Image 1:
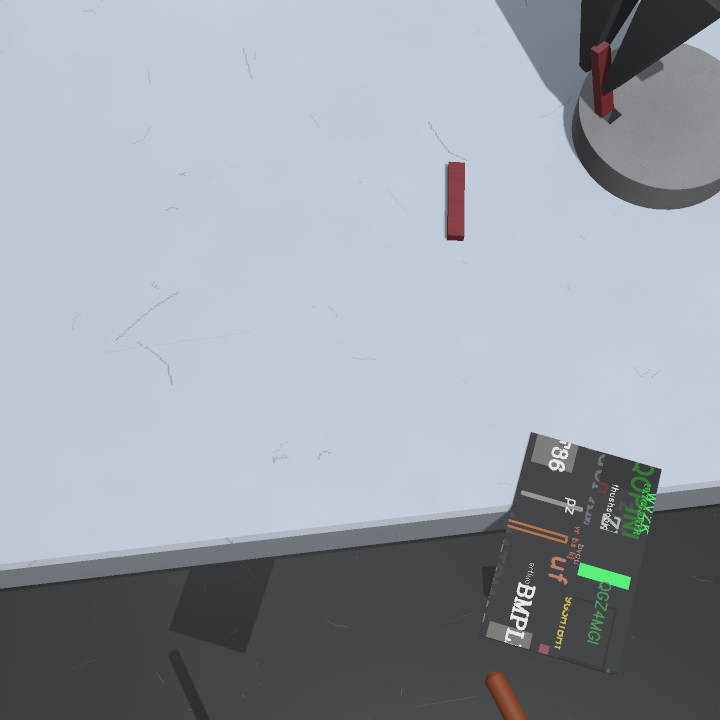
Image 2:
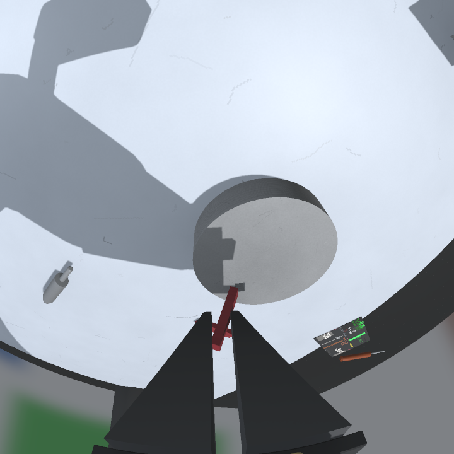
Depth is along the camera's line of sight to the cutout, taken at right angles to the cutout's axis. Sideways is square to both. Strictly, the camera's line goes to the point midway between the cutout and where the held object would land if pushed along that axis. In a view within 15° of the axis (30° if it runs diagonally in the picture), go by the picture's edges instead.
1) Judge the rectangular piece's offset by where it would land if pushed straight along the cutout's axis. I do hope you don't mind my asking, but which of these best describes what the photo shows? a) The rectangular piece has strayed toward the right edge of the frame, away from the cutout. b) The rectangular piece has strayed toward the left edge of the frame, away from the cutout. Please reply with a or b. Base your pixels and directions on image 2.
b
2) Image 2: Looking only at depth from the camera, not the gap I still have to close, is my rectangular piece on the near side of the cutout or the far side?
It's on the far side.
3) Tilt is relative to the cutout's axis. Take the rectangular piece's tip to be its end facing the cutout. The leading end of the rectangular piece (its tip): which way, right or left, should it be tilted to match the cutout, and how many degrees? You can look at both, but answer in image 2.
Left, 19°
